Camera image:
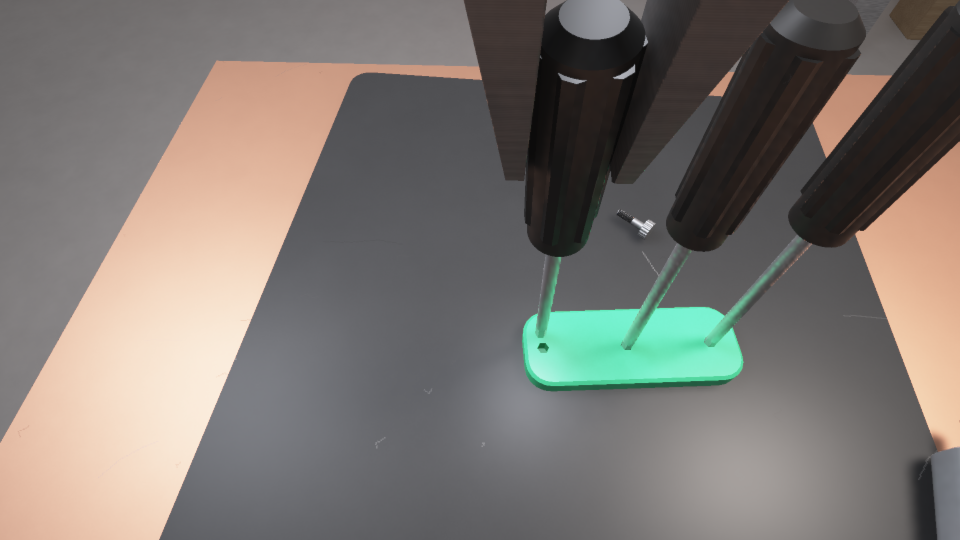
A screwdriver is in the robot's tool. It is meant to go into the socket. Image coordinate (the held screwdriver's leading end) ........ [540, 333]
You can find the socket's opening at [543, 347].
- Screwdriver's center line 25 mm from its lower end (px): [544, 312]
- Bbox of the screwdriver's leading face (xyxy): [535, 328, 545, 338]
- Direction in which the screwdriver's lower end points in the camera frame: [0.05, 0.46, 0.89]
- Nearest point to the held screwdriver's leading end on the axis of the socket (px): [543, 346]
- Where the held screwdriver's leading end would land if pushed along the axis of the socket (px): [540, 335]
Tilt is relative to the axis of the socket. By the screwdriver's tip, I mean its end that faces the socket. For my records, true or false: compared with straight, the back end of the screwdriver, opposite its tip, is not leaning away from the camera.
True
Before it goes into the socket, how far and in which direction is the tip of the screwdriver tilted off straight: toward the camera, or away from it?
7° away from the camera
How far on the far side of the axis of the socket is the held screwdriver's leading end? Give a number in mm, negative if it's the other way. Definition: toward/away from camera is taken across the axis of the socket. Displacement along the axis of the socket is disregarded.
5.4
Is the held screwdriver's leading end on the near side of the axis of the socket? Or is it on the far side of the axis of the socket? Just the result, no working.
Far side
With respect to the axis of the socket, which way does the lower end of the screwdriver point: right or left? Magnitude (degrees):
1° right
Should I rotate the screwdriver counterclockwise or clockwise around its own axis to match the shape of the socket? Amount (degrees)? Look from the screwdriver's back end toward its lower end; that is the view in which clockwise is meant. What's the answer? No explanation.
5° counterclockwise
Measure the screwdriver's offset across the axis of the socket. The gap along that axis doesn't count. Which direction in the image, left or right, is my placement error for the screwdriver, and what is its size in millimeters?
Left, 2.4 mm
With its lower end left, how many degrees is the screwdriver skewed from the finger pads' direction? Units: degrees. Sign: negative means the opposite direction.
-2
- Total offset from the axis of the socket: 6.0 mm
